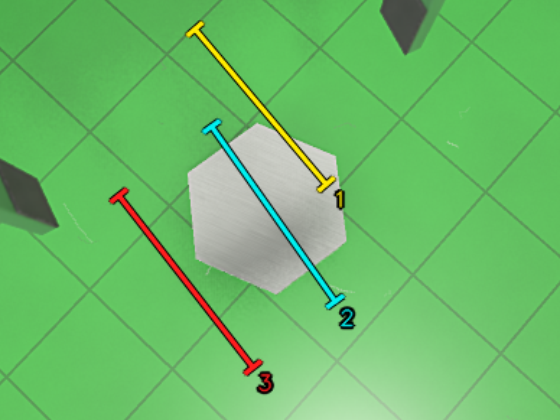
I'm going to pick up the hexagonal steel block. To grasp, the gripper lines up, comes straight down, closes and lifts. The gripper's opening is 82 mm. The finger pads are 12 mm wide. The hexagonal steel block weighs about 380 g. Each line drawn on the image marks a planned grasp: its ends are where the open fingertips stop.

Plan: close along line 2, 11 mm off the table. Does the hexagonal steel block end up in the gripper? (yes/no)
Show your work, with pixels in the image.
Open fingertips: (211, 126) and (335, 301)
Way in: clear.
The fingers overlap it by 7 mm from their tips.
Width at the pads: 55 mm
Once gripped, the pads press on it head-on.
Weight: about 380 g
Center of mass: (267, 210), 1 mm horizontally from the middle of where it's gripped
The pads can hold that.
Answer: yes
